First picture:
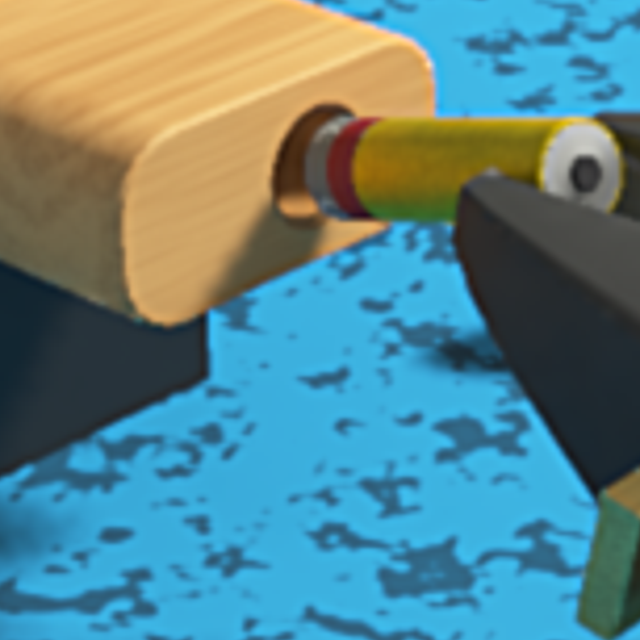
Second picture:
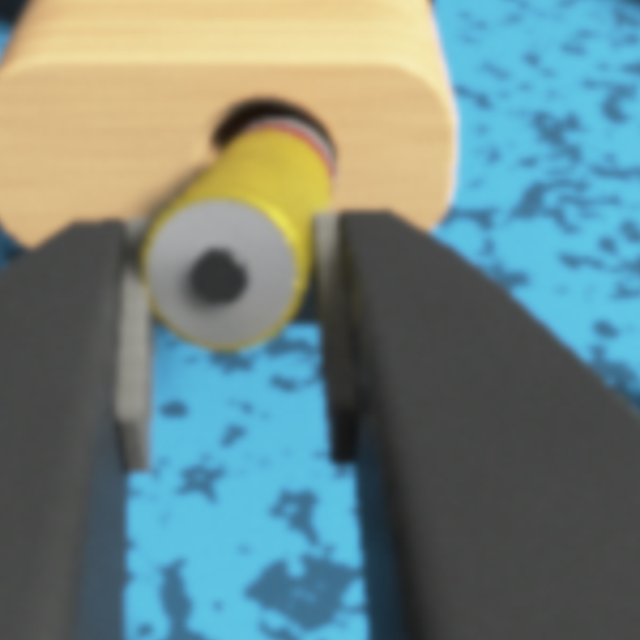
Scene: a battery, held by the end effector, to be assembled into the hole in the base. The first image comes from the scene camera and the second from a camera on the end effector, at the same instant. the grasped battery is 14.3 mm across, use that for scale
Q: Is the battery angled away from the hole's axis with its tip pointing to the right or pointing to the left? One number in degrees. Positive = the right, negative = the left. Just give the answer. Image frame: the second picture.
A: +5.6

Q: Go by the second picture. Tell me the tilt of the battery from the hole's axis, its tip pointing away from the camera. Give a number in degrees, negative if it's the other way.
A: +17.6

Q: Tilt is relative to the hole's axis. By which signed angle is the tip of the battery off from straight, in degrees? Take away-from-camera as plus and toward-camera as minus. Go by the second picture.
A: +17.6°
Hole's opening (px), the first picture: [318, 166]
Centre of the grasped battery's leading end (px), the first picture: [344, 169]
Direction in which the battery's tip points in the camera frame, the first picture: [-0.65, -0.10, 0.75]
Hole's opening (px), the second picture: [265, 163]
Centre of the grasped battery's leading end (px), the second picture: [279, 175]
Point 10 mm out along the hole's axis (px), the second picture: [263, 201]
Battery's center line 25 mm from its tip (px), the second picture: [255, 215]
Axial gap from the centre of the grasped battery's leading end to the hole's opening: 3 mm
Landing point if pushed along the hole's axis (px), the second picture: [279, 163]
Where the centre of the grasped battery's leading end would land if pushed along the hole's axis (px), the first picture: [327, 162]

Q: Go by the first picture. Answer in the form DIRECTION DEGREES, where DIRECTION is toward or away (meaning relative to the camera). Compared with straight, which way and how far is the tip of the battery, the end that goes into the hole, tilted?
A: away 13.9
